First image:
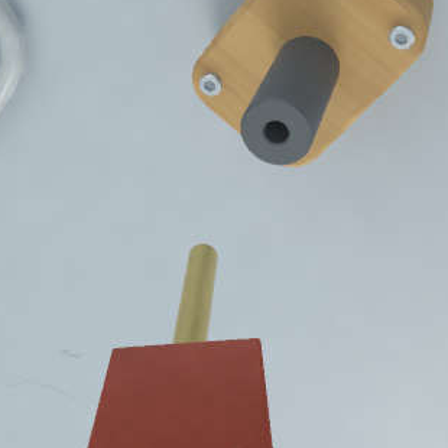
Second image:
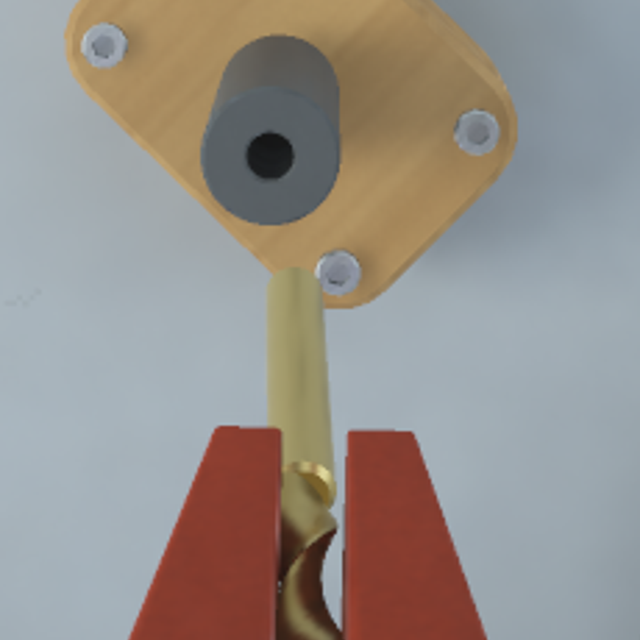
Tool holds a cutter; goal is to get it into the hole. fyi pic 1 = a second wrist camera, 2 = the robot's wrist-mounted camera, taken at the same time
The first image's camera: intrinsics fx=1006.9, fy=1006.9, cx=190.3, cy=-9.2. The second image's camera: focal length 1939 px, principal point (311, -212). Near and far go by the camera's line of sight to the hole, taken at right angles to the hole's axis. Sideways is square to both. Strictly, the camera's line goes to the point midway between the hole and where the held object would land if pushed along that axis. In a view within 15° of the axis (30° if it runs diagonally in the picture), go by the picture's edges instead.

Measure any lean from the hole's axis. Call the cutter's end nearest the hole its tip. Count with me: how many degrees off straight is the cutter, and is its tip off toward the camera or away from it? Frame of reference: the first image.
7.5 degrees, away from the camera.
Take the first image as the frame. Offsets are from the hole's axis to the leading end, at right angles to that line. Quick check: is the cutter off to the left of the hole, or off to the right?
It's off to the left.
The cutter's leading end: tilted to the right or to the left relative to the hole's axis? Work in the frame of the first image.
left
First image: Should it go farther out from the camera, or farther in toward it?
Farther out from the camera, 3 mm.
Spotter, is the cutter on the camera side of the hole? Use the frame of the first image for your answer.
Yes
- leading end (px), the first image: (203, 255)
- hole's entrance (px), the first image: (275, 132)
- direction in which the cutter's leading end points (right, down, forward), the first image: [0.09, -0.27, 0.96]
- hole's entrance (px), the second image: (270, 157)
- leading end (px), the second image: (294, 290)
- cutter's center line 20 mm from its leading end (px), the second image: (300, 452)
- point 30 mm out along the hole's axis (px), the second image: (258, 243)
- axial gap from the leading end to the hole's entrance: 4.3 cm
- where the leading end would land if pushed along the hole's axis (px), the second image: (303, 153)
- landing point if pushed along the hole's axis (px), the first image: (272, 117)
